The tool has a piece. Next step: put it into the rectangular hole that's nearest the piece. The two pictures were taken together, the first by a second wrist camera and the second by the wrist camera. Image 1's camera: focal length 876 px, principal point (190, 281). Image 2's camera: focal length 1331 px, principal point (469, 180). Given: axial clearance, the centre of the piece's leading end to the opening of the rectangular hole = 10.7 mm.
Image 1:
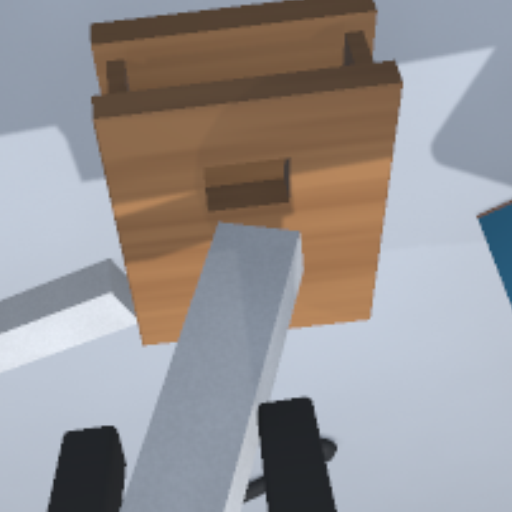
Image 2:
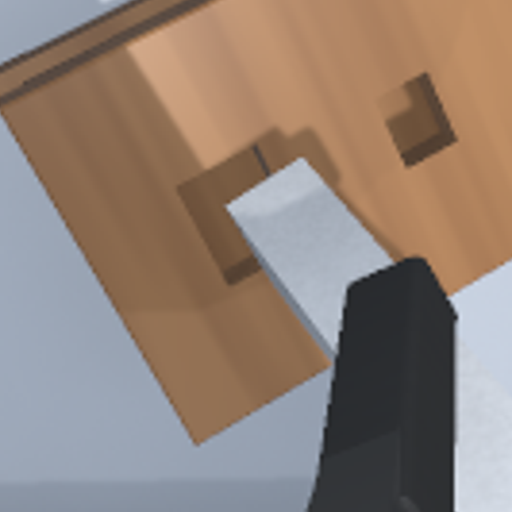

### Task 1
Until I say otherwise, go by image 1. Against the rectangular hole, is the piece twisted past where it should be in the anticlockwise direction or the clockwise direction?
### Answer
anticlockwise
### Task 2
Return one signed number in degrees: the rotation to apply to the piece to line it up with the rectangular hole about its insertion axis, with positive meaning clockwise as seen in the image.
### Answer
4
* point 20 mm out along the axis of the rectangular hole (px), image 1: (264, 281)
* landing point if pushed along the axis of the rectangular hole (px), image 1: (253, 197)
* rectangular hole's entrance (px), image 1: (247, 185)
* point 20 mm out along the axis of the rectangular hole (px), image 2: (287, 266)
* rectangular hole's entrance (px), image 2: (242, 216)
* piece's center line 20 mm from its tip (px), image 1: (230, 350)
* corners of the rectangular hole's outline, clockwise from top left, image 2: (174, 187), (256, 143), (307, 244), (229, 287)
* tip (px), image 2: (286, 221)
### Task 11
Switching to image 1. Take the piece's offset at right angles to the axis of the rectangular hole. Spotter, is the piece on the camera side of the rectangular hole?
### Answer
No
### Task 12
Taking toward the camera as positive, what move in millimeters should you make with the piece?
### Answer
3.1 mm
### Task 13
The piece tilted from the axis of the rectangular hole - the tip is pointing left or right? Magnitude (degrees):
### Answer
21 degrees right
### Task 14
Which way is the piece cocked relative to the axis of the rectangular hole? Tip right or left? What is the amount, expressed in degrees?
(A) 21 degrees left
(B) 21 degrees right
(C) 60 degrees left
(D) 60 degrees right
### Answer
B
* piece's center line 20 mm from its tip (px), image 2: (372, 328)
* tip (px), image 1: (261, 246)
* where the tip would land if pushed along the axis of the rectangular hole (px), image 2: (262, 197)
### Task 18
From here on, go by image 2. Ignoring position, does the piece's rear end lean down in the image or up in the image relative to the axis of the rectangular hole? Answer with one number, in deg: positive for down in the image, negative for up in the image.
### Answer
18
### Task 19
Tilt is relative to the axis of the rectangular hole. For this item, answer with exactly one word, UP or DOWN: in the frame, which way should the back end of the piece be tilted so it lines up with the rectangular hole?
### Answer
UP
